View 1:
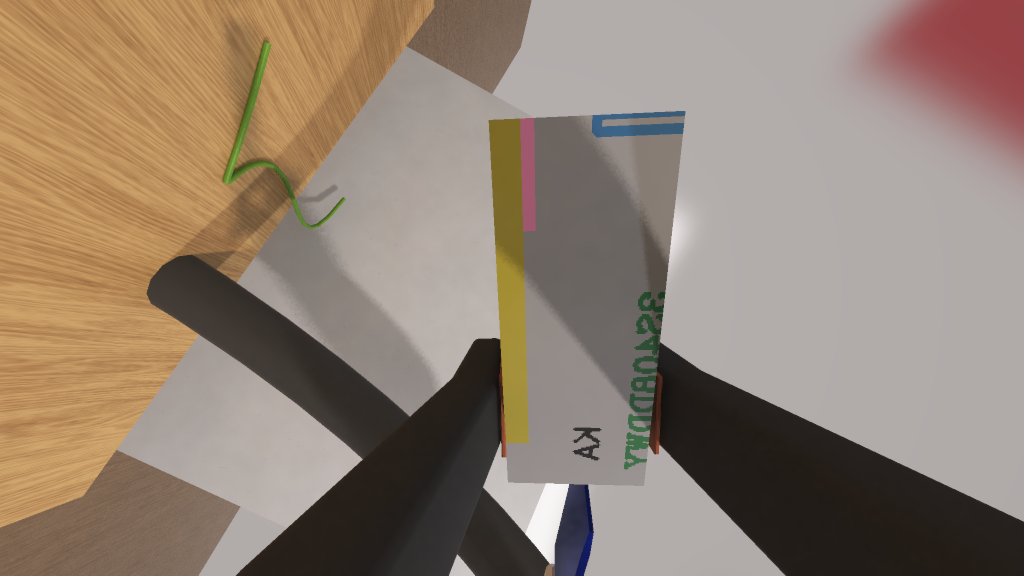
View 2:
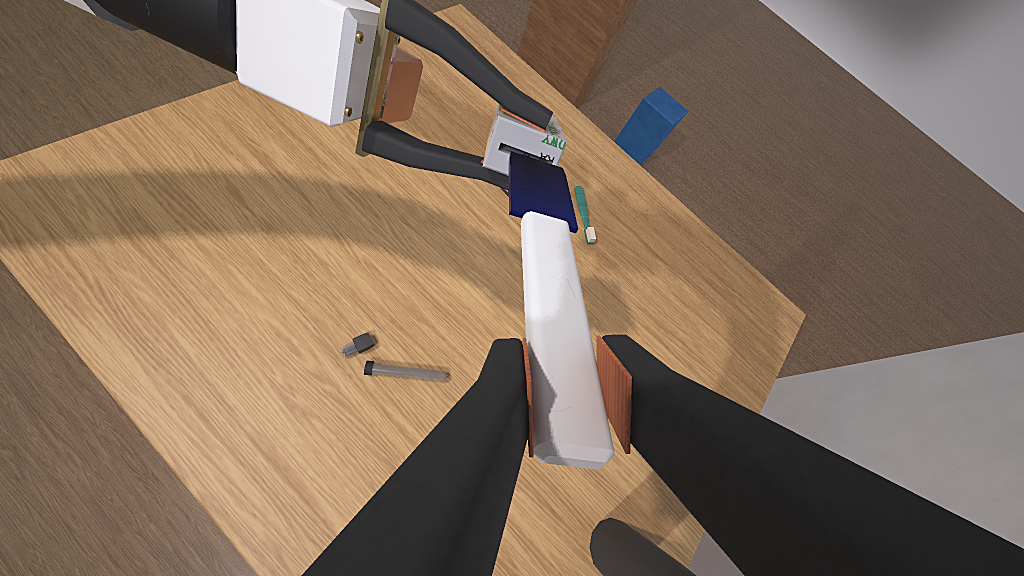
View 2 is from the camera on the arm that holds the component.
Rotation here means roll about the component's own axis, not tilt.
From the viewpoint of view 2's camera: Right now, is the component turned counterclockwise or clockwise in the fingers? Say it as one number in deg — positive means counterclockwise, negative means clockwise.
-20
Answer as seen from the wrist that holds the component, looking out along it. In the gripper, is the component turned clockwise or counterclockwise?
clockwise
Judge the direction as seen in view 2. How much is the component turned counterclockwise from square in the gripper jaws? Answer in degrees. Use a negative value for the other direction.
-20
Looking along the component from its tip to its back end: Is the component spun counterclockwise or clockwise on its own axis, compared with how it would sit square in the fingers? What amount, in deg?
20° counterclockwise
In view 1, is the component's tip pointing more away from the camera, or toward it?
toward
